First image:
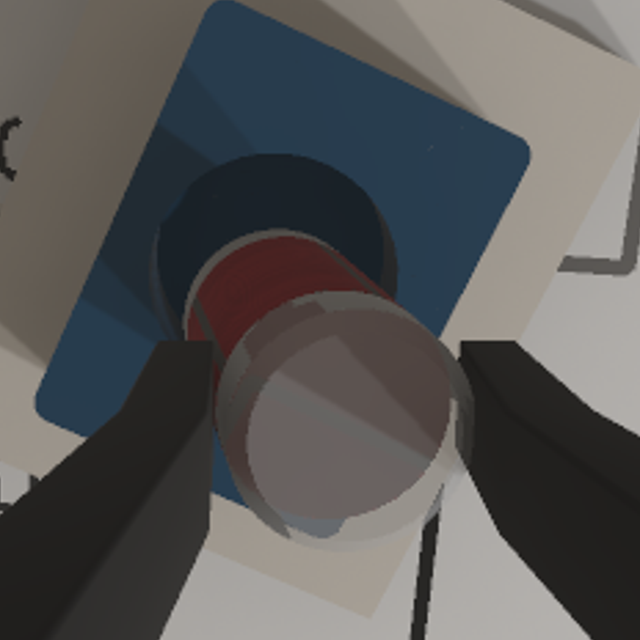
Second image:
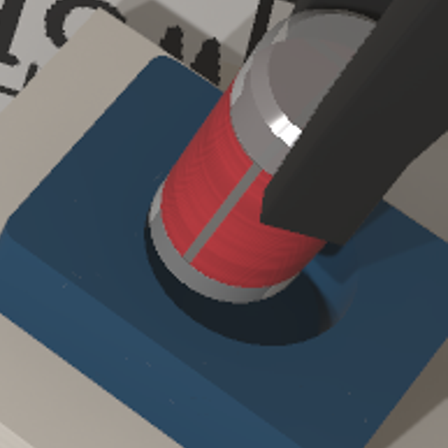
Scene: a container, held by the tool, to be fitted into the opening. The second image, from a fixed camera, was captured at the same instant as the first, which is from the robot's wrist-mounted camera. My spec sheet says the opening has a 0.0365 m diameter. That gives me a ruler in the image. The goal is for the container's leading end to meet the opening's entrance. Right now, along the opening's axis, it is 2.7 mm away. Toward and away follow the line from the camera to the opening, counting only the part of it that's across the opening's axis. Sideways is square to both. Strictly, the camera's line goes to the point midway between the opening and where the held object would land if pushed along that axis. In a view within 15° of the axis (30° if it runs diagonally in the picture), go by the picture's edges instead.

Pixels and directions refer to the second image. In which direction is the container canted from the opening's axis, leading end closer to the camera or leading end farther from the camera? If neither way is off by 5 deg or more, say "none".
farther

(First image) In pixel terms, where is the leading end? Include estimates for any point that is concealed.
(273, 317)

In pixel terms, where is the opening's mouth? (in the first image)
(273, 277)

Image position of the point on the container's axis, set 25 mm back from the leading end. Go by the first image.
(302, 360)

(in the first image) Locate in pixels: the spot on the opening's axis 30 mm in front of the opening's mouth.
(279, 325)

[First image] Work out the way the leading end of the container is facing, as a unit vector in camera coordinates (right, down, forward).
[-0.12, -0.23, 0.96]

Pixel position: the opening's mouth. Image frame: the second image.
(251, 250)

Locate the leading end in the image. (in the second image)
(224, 234)

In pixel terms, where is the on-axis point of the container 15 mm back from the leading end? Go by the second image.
(253, 198)

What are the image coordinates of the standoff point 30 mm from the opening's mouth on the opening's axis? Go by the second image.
(313, 157)

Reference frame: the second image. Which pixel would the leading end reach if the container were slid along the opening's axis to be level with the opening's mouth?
(219, 242)

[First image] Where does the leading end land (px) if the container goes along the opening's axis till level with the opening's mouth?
(273, 313)
